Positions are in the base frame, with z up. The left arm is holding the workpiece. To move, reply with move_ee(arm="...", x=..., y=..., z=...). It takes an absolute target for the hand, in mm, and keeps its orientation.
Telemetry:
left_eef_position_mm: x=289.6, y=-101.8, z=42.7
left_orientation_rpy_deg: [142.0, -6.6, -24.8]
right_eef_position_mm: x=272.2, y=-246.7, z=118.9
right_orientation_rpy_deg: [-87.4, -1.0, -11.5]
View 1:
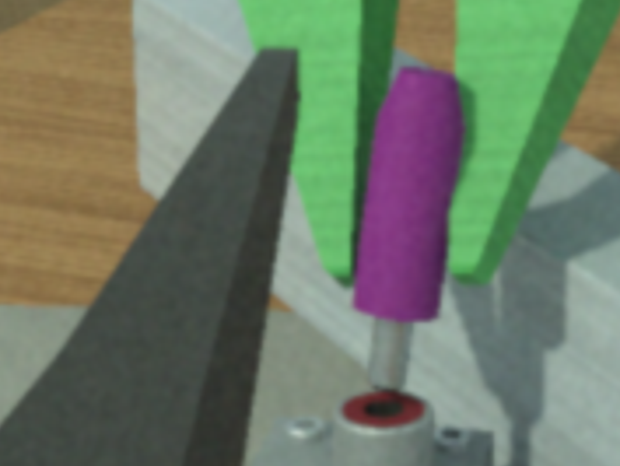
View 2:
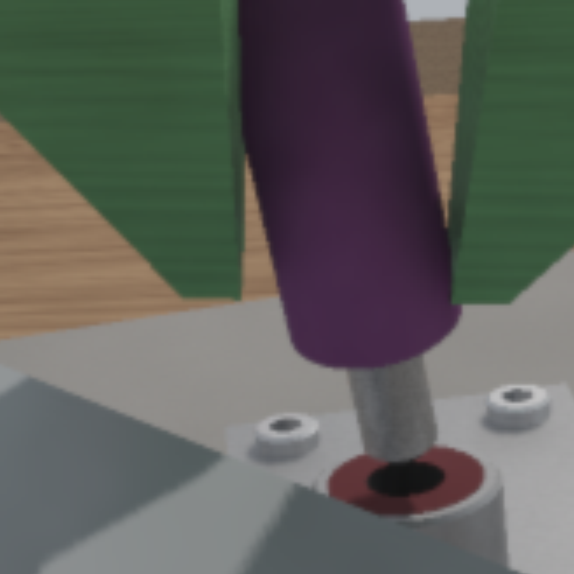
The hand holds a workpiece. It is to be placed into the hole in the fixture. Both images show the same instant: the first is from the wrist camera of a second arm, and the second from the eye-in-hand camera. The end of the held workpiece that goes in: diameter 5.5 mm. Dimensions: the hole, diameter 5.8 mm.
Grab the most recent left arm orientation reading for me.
[142.0, -6.6, -24.8]

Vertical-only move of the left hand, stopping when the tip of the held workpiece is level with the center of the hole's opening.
move_ee(arm="left", x=289.6, y=-101.8, z=39.8)

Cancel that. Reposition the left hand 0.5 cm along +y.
move_ee(arm="left", x=289.6, y=-96.8, z=42.7)
